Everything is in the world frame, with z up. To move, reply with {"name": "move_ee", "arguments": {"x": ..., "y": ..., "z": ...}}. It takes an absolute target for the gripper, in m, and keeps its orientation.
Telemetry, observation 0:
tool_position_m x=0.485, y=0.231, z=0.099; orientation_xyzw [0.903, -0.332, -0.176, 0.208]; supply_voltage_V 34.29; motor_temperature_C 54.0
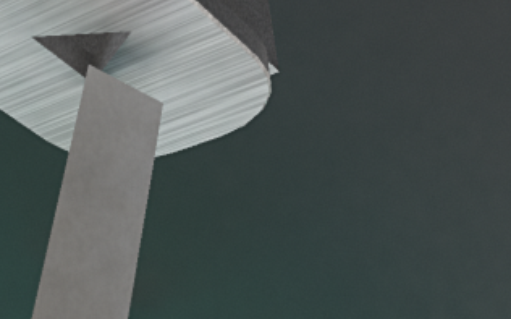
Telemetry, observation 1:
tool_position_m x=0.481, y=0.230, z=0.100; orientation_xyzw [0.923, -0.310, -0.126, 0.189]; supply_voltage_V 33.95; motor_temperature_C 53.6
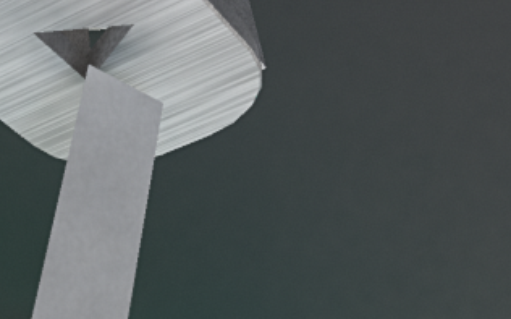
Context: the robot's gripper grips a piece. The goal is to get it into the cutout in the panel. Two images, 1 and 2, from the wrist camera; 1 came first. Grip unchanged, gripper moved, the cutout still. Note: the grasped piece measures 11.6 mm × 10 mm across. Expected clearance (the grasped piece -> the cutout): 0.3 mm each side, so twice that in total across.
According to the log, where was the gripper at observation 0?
x=0.485, y=0.231, z=0.099

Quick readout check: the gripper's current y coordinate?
0.230 m
